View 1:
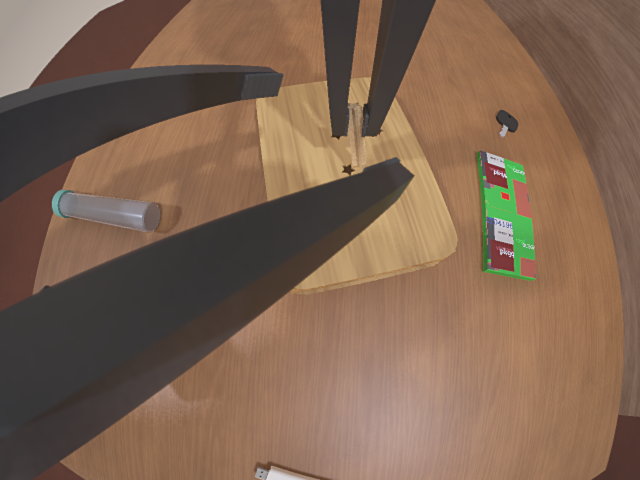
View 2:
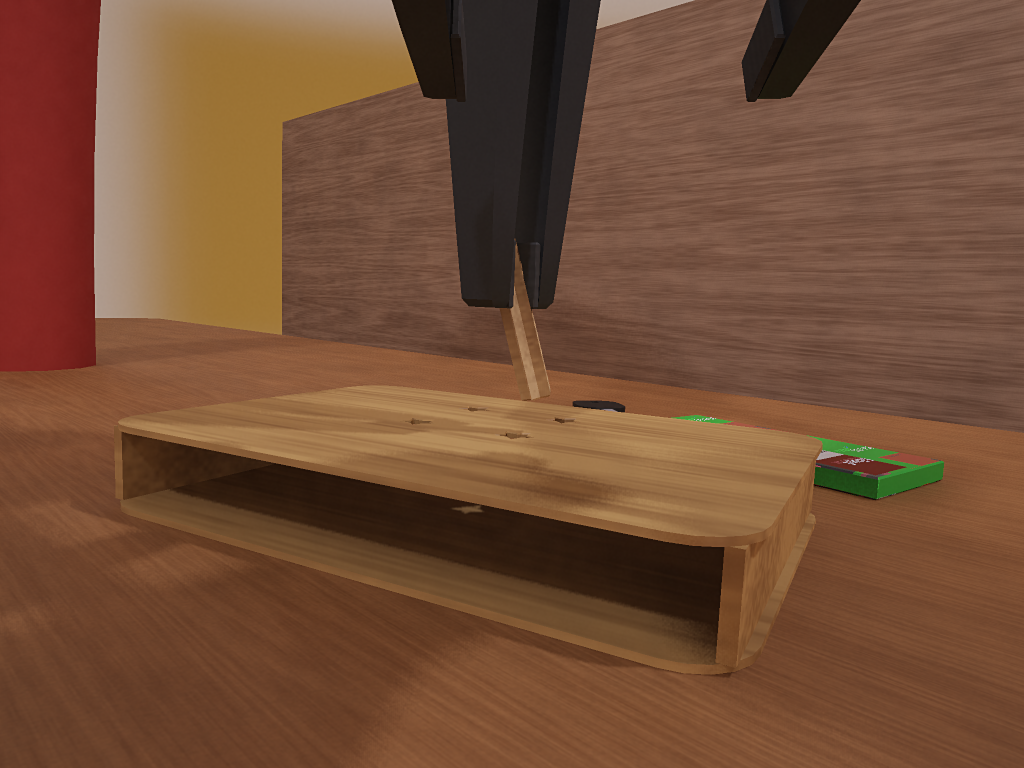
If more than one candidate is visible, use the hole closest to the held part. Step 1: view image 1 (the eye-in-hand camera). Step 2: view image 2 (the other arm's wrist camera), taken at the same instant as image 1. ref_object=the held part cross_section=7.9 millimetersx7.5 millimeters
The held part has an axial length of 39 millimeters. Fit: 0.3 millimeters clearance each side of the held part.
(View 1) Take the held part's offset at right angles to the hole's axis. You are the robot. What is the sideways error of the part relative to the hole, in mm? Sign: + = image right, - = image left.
+6 mm
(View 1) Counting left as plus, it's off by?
-6 mm
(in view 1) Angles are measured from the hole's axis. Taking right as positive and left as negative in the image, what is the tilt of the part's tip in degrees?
12°
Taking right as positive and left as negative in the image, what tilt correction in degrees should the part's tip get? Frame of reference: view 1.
-12°
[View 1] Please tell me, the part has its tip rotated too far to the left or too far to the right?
Too far to the right.
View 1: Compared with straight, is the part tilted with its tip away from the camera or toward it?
It's tilted with its tip toward the camera.
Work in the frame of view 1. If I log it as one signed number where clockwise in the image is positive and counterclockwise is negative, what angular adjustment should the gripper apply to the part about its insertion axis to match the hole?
-12°
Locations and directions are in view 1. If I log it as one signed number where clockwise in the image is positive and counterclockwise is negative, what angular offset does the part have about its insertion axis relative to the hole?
12°
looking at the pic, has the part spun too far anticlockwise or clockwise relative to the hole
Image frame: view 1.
clockwise
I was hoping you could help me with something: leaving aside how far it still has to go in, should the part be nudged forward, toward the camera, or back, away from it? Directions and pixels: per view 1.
back
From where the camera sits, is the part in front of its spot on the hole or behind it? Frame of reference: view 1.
in front
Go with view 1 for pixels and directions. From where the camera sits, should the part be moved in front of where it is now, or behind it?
behind
